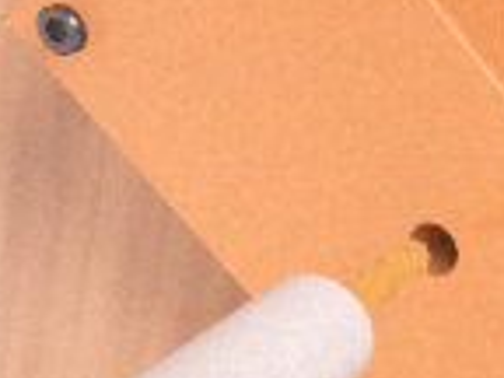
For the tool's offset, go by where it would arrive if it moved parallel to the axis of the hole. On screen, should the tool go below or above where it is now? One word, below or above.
below
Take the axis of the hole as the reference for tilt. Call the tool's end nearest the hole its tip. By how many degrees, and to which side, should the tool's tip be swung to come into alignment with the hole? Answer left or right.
9 degrees, right
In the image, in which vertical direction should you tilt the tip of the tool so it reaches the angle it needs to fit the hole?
Up
